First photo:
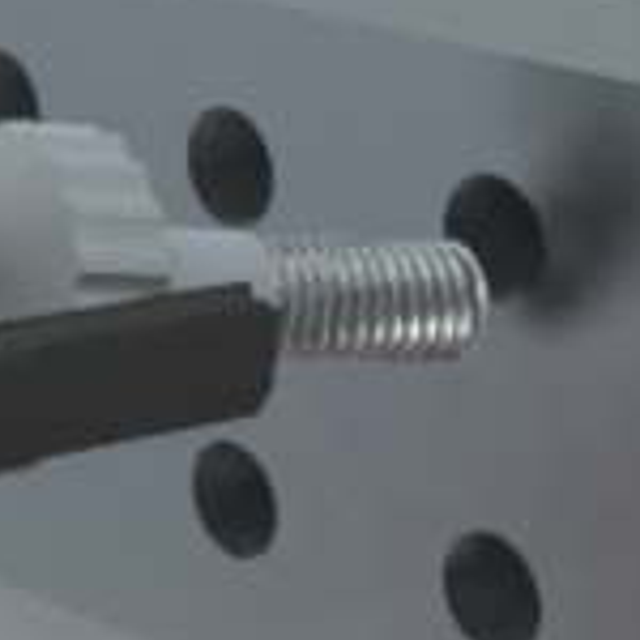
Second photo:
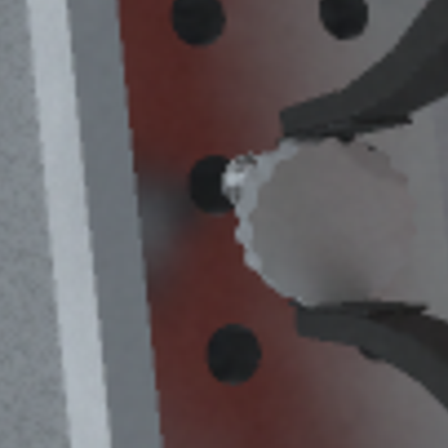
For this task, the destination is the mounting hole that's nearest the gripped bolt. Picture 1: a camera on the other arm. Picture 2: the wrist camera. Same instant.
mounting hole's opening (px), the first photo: (493, 239)
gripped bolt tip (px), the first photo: (452, 304)
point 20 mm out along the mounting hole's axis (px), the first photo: (267, 309)
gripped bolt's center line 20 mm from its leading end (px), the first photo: (185, 293)
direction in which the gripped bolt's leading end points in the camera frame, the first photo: [0.85, 0.06, 0.53]
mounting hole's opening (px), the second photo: (215, 184)
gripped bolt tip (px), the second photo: (249, 180)
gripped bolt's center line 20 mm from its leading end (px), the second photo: (295, 204)
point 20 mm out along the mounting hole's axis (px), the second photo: (285, 173)
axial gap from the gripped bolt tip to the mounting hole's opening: 3.8 mm
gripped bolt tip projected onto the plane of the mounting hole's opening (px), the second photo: (237, 182)
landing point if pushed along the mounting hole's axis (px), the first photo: (493, 290)

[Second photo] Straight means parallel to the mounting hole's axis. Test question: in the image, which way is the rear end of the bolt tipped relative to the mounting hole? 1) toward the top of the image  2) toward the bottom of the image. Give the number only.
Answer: 2

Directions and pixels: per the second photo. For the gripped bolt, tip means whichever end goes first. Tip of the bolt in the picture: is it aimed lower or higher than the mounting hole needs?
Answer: higher

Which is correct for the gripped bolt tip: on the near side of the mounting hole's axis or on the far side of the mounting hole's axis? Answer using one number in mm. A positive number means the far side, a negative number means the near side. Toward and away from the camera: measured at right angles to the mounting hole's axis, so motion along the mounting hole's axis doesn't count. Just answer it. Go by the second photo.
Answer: 3.4

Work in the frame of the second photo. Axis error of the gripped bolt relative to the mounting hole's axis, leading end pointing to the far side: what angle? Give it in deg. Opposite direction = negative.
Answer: 13

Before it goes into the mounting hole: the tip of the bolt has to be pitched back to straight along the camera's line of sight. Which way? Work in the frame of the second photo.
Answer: Toward the lens
